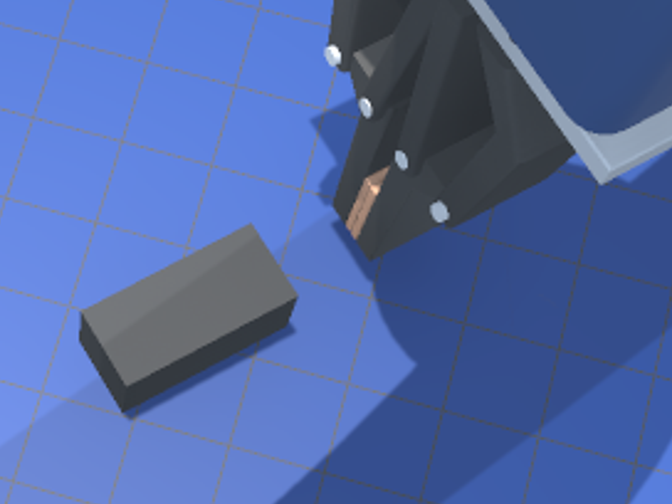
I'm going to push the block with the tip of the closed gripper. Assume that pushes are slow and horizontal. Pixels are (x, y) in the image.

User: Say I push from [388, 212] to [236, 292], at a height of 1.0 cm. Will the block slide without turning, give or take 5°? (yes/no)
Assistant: yes
